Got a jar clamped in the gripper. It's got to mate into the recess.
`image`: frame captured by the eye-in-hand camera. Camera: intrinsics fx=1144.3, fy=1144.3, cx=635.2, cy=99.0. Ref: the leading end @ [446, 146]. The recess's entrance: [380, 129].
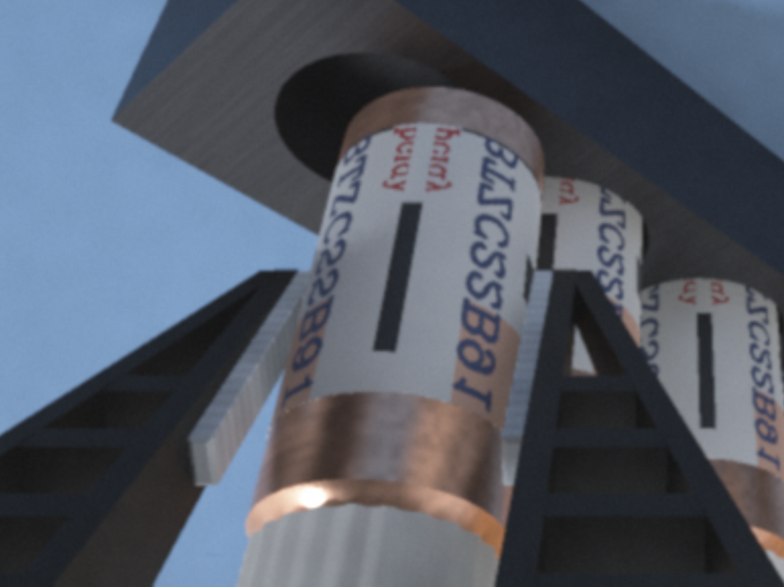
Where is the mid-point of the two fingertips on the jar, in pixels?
[427, 289]
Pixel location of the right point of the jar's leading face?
[527, 161]
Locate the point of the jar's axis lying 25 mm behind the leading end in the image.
[418, 312]
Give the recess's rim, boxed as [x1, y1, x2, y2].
[274, 52, 485, 196]
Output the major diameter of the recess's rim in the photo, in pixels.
213 px
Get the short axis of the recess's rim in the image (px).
140 px
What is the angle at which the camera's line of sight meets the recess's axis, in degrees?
48 degrees
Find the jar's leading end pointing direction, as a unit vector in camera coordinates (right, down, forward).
[0.01, -0.70, 0.71]
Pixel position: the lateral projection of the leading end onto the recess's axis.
[375, 150]
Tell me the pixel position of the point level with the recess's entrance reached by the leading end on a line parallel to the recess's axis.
[450, 125]
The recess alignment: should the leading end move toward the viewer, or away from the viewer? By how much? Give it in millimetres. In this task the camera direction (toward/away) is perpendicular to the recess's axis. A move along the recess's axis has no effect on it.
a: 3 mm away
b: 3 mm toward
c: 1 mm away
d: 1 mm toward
a
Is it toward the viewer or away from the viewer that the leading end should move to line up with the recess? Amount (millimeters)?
away, 3 mm
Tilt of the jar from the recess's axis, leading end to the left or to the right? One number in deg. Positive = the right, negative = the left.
0
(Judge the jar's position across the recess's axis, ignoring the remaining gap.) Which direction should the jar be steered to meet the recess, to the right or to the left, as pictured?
It should be steered to the left.
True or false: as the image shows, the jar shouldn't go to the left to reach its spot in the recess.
False
